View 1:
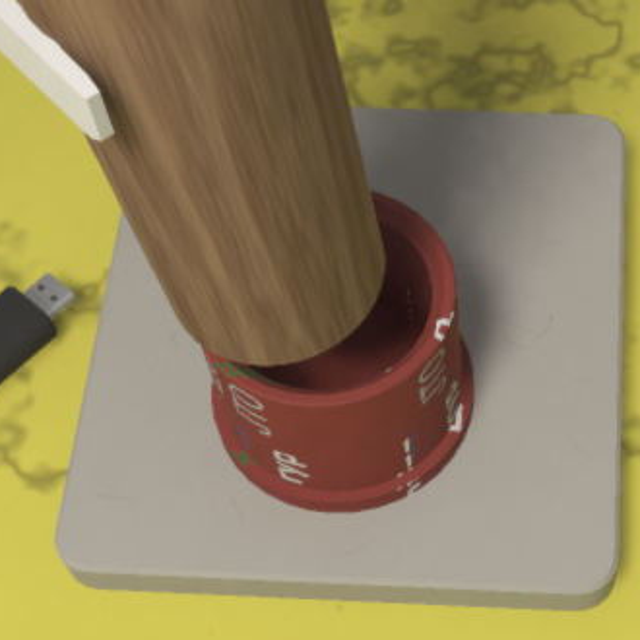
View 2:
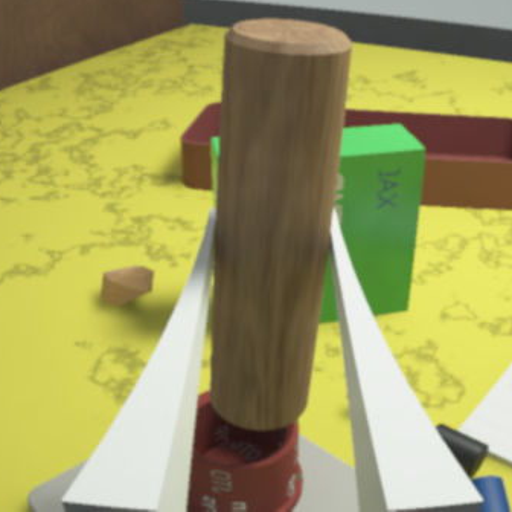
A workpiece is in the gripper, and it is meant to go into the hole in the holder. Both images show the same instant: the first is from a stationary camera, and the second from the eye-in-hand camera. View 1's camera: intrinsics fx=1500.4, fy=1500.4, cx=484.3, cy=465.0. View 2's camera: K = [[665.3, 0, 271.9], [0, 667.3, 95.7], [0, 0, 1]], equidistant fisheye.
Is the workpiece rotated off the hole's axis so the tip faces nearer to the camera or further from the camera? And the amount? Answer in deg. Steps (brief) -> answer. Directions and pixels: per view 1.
If it were straight, the workpiece would be seen about 36° from end-on
It's seen about 34° from end-on
Its tail end leans 36 - 34 = 2° nearer to the camera, so its tip points further from the camera
Answer: further, 2°
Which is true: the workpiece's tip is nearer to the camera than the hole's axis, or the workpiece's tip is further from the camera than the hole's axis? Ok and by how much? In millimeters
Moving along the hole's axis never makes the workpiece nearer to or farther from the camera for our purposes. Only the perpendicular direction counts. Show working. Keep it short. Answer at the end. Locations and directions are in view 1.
View 1: tip at (278, 276), hole at (323, 289)
View 2: tip at (258, 399), hole at (237, 423)
Let g be the gap along the axis, d the offset away from view 1's camera, and s the offset to the right in view 1
s ≈ -6.1 mm
In view 1 it looks 3.2 mm out along the axis: 0.57 g + 0.82 d + 0.02 s = 3.2
In view 2 it looks 7.8 mm out along the axis: 0.69 g - 0.61 d + 0.38 s = 7.8
Solving: g = 11.3 mm, d = -3.8 mm
Answer: nearer, 3.8 mm
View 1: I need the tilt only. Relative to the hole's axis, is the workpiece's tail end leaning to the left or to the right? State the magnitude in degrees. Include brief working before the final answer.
Tip at (278, 276)
50 mm back along its center line: (196, 49)
If it were straight, that would be at (219, 31)
The difference has a component of 25.9 px to the left
At about 8.64 px/mm, that's 25.9 / 8.64 = 3.0 mm
Its tail end leans asin(3.0 / 50) = 3° that way, so its tip points to the right
Answer: left, 3°
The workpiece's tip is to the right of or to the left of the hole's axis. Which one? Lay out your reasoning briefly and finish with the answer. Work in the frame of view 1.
Tip at (278, 276), hole at (323, 289)
Gap along the axis ≈ 11.2 mm
Pushed straight in, it lands at (288, 318)
Its miss has a component of 40.1 px to the left
Scale that way ≈ 6.53 px/mm
Offset = 40.1 / 6.53 = 6.1 mm
Answer: left
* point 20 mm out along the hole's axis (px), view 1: (307, 210)
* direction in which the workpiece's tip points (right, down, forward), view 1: [0.07, 0.41, 0.91]
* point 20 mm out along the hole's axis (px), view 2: (235, 381)
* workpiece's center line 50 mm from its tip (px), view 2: (269, 273)
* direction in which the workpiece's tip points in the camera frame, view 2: [-0.07, 0.95, 0.30]
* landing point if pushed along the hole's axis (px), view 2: (259, 423)
